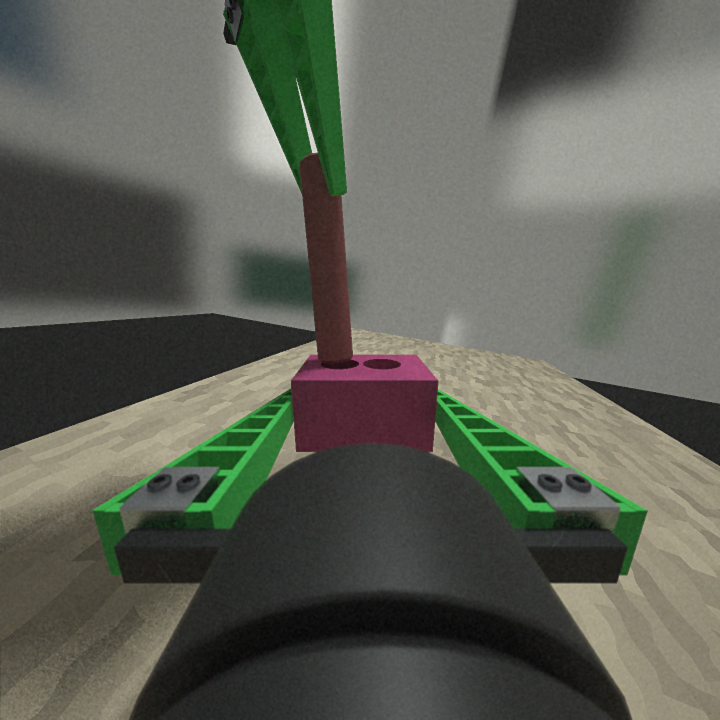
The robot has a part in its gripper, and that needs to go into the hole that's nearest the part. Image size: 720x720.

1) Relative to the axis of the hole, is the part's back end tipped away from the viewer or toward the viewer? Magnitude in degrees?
Away, 5°

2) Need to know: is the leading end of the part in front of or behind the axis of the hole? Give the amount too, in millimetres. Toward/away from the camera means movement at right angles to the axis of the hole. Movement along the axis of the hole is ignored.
Unclear from this view: somewhere between 1 mm behind and 11 mm behind. A closer look or another angle would help.
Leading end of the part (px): (335, 360)
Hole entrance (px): (340, 363)
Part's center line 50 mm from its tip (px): (329, 282)
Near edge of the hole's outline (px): (340, 369)
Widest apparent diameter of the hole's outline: 38 px
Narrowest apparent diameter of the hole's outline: 11 px
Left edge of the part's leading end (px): (321, 361)
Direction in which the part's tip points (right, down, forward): [0.07, 0.98, 0.18]
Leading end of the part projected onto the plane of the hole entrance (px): (335, 362)
